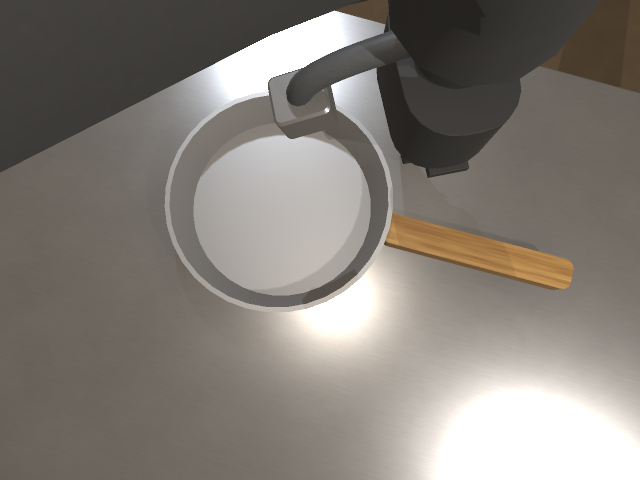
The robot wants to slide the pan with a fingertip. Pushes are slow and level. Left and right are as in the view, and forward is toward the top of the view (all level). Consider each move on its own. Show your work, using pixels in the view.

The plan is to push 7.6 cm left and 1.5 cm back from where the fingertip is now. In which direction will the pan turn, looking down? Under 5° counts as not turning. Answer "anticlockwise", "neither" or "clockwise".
Center of mass: (294, 208)
Path: (405, 153) to (308, 172)
Looking along the push, its line passes 2.7 cm right of the center of mass.
Pushing on the right turns it counterclockwise.
Answer: anticlockwise

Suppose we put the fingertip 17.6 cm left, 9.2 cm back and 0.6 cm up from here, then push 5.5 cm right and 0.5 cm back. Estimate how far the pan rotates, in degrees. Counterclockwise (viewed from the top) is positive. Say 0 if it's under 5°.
Center of mass: (294, 208)
Path: (173, 269) to (246, 275)
Looking along the push, its line passes 5.5 cm right of the center of mass.
Pushing on the right turns it counterclockwise.
Answer: 17

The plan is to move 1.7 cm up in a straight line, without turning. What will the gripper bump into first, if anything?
Path of the gripper's tip: (405, 153) to (408, 145)
Height above the table: 0.8 cm to 2.5 cm
Nothing is in the way.
Answer: Nothing

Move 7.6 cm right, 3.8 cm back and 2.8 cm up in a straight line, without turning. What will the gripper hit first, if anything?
Path of the gripper's tip: (405, 153) to (519, 190)
Height above the table: 0.8 cm to 3.6 cm
Nothing is in the way.
Answer: Nothing

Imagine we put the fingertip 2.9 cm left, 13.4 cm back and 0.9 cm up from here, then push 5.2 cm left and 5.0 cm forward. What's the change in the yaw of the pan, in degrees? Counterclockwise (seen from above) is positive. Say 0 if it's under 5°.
Center of mass: (294, 208)
Path: (372, 327) to (301, 258)
Looking along the push, its line passes 2.5 cm left of the center of mass.
Pushing on the left turns it clockwise.
Answer: -13

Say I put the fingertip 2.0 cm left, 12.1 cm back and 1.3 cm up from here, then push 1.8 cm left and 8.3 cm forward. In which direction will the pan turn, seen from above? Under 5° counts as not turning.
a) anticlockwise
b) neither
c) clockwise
Center of mass: (294, 208)
Path: (385, 308) to (358, 196)
Looking along the push, its line passes 4.9 cm right of the center of mass.
Pushing on the right turns it counterclockwise.
Answer: a
